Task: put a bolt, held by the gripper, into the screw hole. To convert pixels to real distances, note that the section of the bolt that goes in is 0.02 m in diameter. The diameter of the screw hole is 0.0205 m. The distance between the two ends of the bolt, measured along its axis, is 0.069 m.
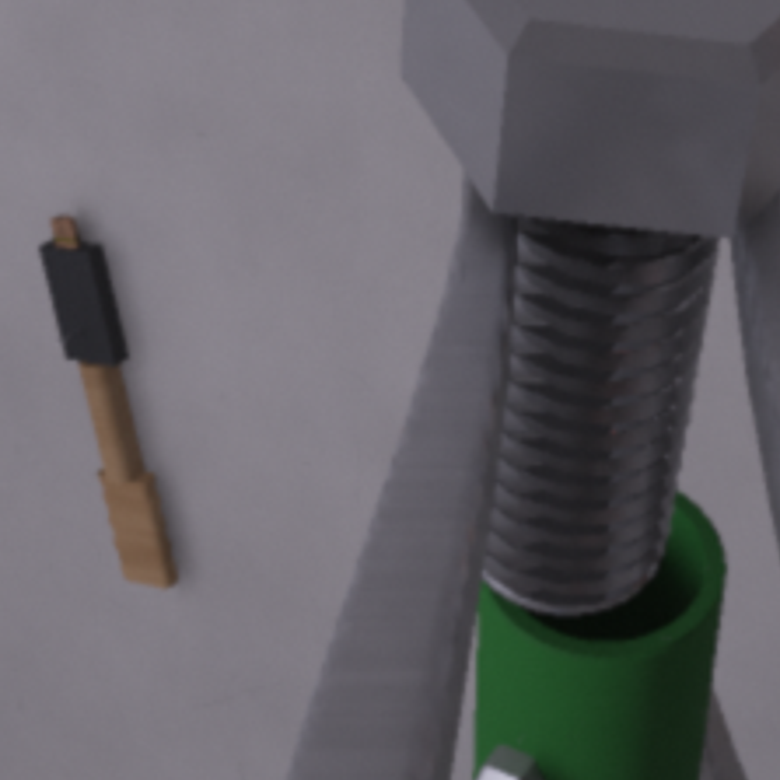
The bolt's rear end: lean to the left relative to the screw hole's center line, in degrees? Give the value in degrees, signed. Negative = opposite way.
-3
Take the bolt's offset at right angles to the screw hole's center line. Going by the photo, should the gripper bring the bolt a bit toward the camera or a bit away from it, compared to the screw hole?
A bit away from the camera, 4.7 mm.
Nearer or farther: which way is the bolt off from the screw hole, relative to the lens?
Nearer
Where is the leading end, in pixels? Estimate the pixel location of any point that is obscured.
(562, 535)
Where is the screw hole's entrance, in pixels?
(603, 558)
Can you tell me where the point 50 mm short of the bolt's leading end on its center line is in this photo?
(619, 122)
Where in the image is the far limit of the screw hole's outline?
(608, 480)
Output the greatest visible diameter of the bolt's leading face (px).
190 px
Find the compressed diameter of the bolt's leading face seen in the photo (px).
147 px
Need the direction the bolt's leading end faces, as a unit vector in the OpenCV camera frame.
[-0.13, 0.81, 0.57]
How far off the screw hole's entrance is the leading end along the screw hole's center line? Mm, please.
8.3 mm
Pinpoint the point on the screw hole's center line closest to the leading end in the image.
(608, 501)
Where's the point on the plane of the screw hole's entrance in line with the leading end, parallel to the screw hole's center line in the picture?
(559, 593)
